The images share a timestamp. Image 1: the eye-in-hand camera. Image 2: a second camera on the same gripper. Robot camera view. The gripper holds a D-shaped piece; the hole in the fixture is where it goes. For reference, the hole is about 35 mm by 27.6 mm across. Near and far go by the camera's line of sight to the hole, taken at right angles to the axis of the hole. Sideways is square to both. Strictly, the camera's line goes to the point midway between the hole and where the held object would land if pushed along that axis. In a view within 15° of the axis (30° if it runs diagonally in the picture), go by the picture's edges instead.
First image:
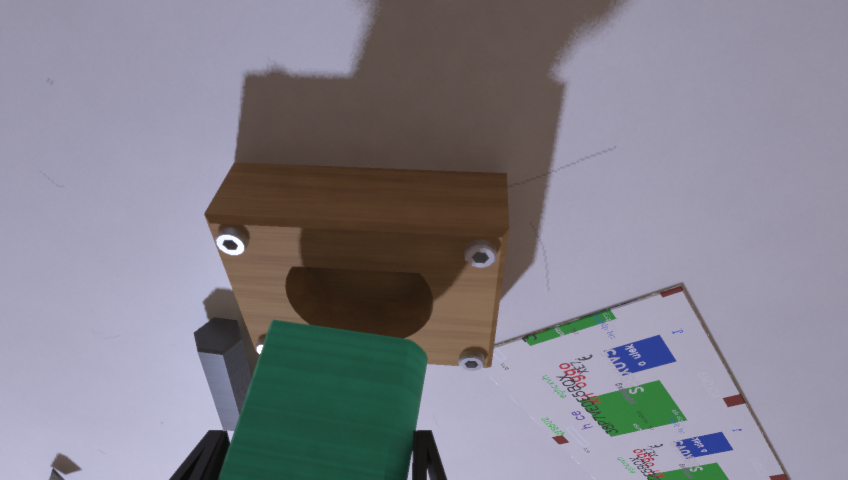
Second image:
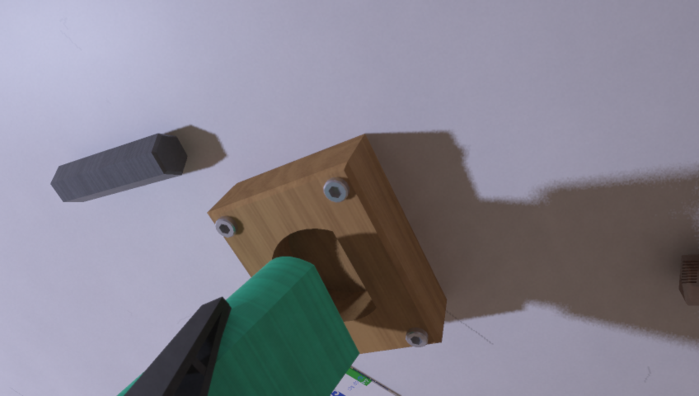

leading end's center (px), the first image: (348, 346)
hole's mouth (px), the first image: (359, 299)
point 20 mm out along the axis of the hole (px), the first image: (343, 372)
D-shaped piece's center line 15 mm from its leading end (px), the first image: (331, 416)
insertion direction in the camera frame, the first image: [0.08, -0.68, 0.73]
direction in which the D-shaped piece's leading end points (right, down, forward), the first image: [0.17, -0.85, 0.50]
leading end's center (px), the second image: (311, 309)
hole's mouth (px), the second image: (326, 277)
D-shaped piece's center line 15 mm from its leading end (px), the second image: (275, 349)
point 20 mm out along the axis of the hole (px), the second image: (302, 327)
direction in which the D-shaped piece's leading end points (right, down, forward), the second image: [0.53, -0.47, 0.70]
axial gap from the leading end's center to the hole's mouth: 13.5 mm
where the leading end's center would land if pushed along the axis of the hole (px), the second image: (326, 277)
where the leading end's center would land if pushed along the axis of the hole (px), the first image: (359, 299)
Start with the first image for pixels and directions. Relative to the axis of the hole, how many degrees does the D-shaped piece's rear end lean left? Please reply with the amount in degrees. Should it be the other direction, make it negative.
1.4
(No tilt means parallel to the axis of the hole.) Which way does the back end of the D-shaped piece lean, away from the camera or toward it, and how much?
Away from the camera, 16.8 degrees.
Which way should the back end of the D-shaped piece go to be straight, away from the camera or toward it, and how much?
Toward the camera, 16.8 degrees.
